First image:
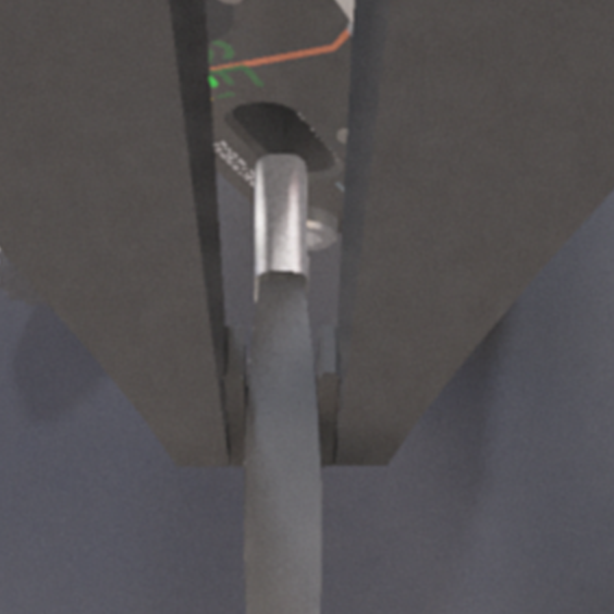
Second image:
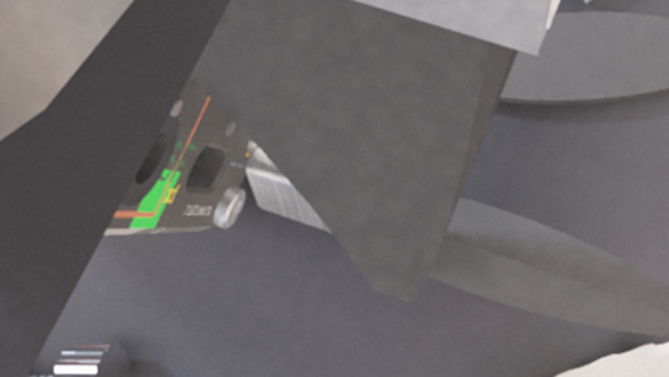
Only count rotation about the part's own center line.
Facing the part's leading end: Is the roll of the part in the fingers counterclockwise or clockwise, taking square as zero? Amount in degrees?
0.0°
